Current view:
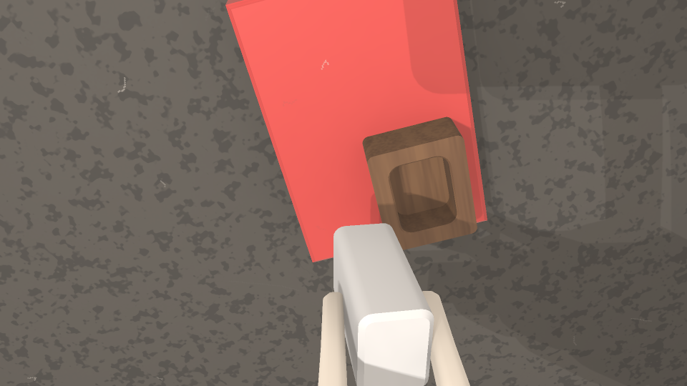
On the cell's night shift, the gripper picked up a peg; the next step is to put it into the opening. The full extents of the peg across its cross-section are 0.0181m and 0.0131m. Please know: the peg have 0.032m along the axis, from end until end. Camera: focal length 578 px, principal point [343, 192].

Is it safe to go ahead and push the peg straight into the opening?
No. Swing the peg's rear end 5.5° to the left and 2.1° further from the camera, pivoting on its leading end. Turn it 14.3° anticlockwise, as seen from its rear end. Shift the peg 17.4 mm to the right and 2.4 mm nearer to the camera. Then slide it straight in.
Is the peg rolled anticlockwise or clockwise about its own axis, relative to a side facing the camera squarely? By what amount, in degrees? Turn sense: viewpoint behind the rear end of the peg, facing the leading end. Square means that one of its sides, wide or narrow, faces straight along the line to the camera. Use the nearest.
clockwise, 16.9°
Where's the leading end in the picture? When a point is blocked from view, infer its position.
[362, 258]
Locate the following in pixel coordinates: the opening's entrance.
[424, 196]
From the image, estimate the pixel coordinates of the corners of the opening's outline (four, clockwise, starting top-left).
[387, 169], [447, 154], [458, 222], [403, 235]
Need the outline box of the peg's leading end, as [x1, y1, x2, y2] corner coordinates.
[337, 224, 388, 290]
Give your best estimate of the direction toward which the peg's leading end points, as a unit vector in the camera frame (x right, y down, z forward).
[-0.15, -0.43, 0.89]
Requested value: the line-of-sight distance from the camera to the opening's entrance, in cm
13.9 cm
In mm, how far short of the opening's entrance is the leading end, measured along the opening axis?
14.1 mm
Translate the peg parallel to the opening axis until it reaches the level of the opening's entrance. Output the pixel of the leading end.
[356, 223]
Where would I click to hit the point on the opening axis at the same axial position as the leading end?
[437, 229]
